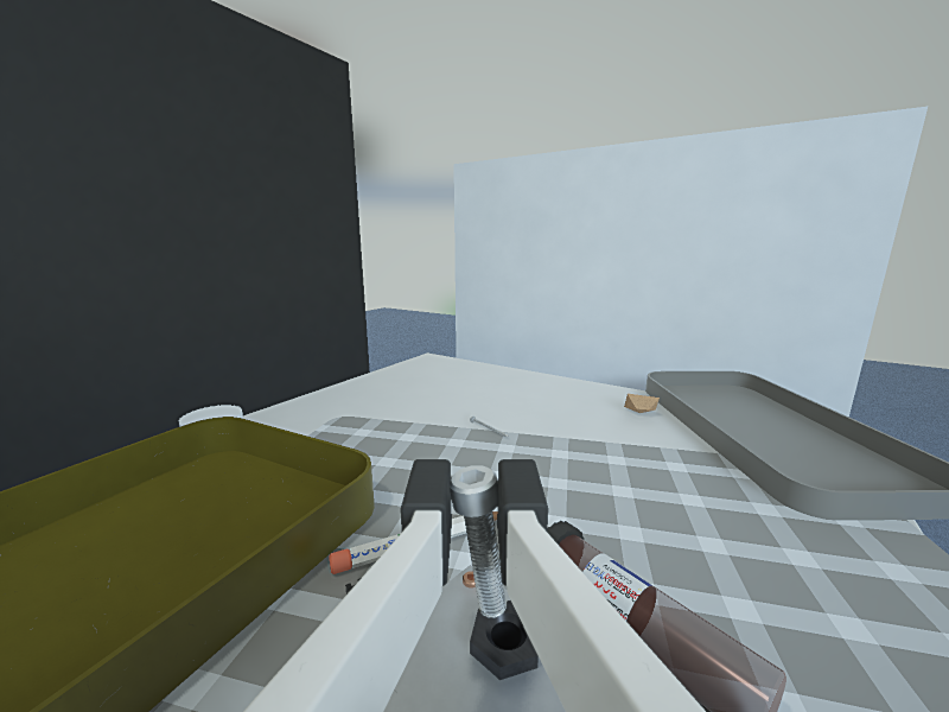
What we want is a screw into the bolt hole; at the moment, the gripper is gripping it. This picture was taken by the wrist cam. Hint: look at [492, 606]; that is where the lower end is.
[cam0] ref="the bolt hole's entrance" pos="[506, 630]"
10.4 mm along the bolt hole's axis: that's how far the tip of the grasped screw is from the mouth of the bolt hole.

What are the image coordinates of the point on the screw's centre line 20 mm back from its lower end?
[483, 547]

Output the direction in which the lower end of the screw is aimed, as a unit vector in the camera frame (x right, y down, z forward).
[0.14, 0.95, 0.26]

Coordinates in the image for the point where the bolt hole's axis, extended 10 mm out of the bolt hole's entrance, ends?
[507, 602]

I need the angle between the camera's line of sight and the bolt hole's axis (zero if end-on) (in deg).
41.4

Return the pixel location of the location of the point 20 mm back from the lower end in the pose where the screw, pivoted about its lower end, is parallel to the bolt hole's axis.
[493, 546]

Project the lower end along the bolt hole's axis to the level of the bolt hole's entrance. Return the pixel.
[492, 635]

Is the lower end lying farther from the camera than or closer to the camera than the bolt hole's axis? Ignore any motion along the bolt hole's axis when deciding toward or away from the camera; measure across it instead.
Closer

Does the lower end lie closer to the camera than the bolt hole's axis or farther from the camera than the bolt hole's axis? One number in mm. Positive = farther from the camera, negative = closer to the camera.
-1.9

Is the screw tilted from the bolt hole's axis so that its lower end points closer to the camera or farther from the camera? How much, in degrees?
1.0 degrees farther

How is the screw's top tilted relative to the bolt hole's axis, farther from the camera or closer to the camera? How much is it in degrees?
1.0 degrees closer

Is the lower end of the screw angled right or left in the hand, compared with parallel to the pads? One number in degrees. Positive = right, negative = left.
7.9

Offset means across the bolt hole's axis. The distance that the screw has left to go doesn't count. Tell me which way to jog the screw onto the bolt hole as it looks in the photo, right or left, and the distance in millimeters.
Right, 4.0 millimeters

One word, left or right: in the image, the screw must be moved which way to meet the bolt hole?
right

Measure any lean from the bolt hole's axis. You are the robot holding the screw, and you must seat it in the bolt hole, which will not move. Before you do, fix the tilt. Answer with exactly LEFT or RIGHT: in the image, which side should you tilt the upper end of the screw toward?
RIGHT

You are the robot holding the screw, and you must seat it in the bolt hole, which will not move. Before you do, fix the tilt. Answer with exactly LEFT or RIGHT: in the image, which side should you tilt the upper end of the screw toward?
RIGHT
